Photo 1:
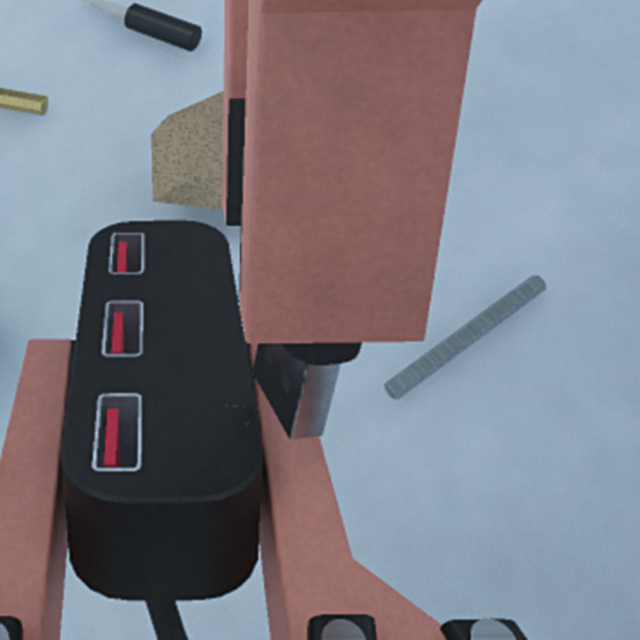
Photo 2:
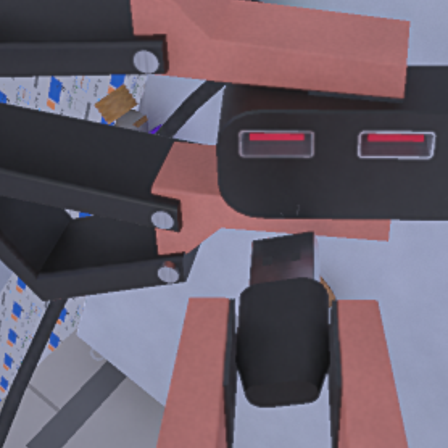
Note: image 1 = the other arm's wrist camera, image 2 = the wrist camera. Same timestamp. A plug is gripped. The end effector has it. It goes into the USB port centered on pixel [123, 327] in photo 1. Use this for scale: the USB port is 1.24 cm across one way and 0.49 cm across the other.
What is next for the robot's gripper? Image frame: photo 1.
Swing the plug's tail end 7.7° left, pivoting on its tip. Twist it 15.8° clockwise, as seen from its tail end. Move the plug 21.8 mm left and 18.0 mm away from the camera. Then push it straight in.
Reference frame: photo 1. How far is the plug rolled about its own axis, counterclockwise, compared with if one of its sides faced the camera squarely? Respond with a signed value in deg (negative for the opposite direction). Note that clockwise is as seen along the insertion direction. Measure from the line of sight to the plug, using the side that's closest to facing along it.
32.8
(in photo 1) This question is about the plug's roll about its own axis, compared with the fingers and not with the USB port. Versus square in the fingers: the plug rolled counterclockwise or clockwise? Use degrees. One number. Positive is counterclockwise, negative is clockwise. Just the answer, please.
15.8
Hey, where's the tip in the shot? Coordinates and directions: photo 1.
(285, 403)
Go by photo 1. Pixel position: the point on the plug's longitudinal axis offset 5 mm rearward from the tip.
(293, 371)
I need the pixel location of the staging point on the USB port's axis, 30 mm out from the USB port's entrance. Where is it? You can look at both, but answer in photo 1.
(116, 140)
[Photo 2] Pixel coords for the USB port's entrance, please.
(396, 144)
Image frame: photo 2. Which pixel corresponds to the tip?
(285, 242)
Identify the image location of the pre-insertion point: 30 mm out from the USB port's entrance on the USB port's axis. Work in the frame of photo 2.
(420, 266)
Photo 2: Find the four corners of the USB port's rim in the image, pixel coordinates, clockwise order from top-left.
(361, 133), (433, 133), (430, 156), (359, 156)
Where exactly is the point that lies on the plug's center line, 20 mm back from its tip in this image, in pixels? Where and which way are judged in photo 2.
(283, 334)
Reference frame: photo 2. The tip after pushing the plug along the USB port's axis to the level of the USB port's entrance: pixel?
(285, 233)
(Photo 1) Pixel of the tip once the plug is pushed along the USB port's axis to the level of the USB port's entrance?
(284, 419)
